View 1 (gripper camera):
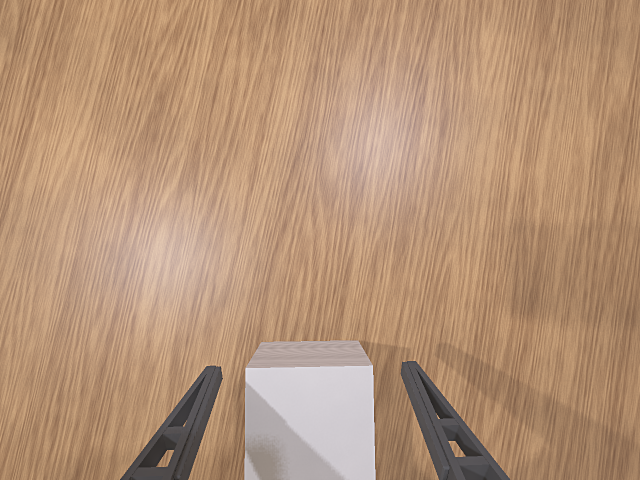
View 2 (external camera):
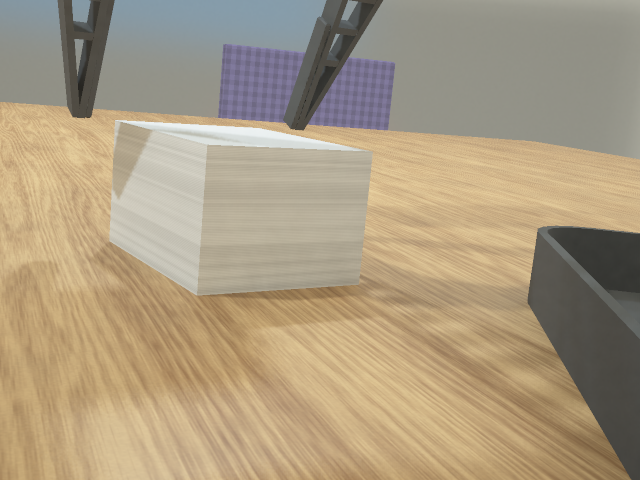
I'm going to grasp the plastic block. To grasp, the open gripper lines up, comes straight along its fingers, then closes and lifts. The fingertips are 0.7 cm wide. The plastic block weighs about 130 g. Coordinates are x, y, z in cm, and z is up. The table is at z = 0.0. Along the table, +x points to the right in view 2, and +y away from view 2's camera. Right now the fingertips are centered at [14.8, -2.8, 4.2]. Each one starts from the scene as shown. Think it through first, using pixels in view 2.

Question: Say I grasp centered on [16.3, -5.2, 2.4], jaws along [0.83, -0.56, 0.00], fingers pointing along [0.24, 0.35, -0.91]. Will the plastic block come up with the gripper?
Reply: Open fingertips: [144, 168] and [321, 202]
Their height above the table: 2.4 cm
Way in: a finger hits the plastic block at [311, 149].
Answer: No.

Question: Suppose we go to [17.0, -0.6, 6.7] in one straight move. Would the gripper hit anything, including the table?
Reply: Path of the gripper's tip: [194, 119] to [270, 51]
Height above the table: 4.2 cm to 6.7 cm
Nothing is in the way.
Answer: No

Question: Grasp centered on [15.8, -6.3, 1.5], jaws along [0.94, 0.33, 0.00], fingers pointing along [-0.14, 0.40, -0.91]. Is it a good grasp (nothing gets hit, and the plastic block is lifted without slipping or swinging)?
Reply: Open fingertips: [80, 211] and [316, 219]
Their height above the table: 1.5 cm
Way in: a finger hits the plastic block at [353, 148].
Answer: No.

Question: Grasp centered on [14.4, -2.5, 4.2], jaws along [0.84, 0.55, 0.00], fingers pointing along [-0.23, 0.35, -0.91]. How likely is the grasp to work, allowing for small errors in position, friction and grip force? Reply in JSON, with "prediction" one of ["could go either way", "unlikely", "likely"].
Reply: Open fingertips: [78, 110] and [275, 122]
Their height above the table: 4.2 cm
Way in: clear.
Between the pads: nothing. They close 0.2 cm to the side of it.
Answer: {"prediction": "unlikely"}

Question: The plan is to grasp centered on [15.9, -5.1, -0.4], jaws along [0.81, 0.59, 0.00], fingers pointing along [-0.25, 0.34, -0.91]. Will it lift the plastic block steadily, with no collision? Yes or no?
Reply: Open fingertips: [99, 272] and [299, 260]
Their height above the table: -0.4 cm
Way in: a finger hits the table at [91, 267].
Answer: No
